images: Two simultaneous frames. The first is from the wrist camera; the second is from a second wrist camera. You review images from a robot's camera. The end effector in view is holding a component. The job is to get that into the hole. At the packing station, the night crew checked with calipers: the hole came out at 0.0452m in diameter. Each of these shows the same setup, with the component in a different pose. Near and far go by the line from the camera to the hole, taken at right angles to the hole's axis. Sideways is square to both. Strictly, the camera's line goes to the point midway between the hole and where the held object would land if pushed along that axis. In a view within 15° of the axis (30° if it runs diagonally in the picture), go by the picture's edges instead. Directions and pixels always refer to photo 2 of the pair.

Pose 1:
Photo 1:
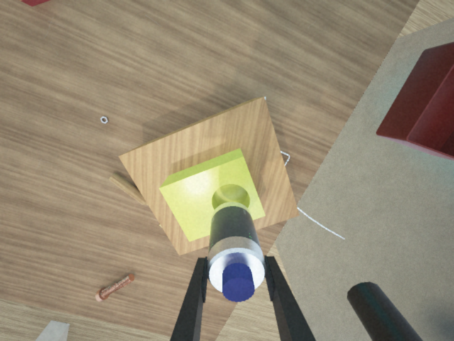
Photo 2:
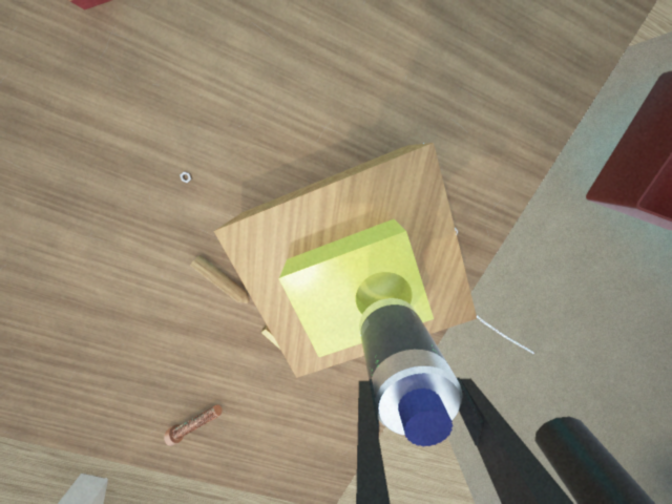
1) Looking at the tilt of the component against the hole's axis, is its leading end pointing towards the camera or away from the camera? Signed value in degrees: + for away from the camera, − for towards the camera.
1

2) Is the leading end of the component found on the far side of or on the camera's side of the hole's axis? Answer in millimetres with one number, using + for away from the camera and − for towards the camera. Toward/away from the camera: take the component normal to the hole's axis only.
8.0

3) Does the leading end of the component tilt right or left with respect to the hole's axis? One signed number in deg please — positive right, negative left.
-1

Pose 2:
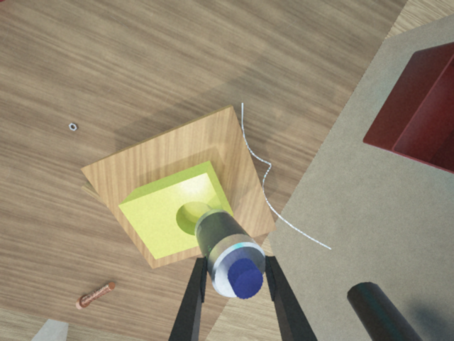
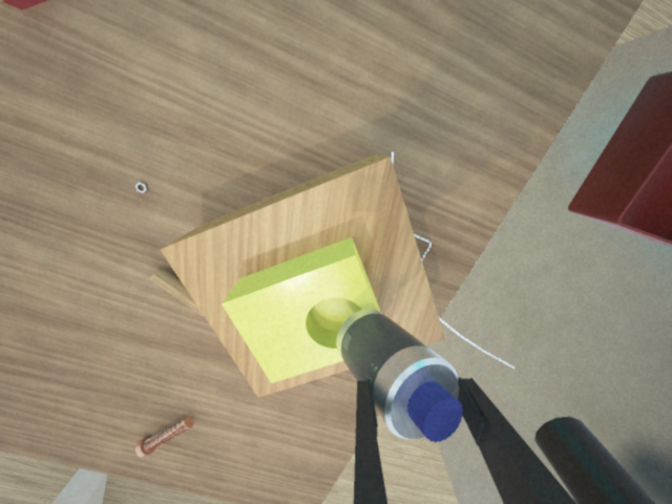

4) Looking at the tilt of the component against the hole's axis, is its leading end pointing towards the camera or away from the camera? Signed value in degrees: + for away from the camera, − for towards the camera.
9

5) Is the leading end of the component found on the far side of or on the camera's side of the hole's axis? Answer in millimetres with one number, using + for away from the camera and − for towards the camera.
7.2

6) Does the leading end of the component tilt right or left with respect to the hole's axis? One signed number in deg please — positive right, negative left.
-20

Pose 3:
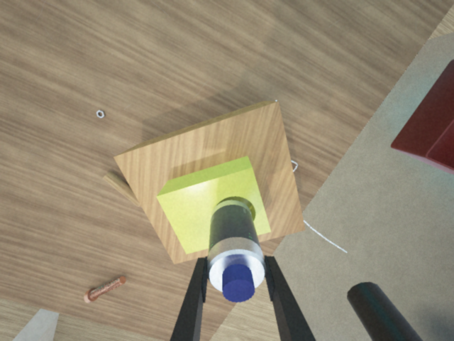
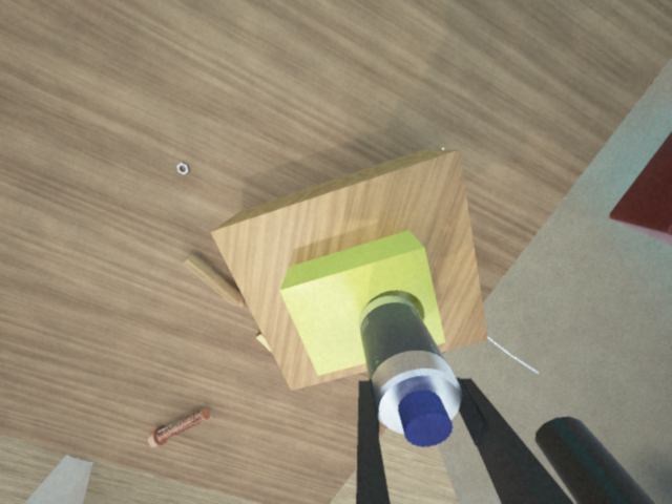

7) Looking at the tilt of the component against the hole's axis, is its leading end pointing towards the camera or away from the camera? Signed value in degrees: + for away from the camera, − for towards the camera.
-1

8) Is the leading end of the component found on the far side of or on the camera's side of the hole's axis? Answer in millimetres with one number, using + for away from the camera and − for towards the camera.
0.7

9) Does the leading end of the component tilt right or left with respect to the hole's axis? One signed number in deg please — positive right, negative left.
-2
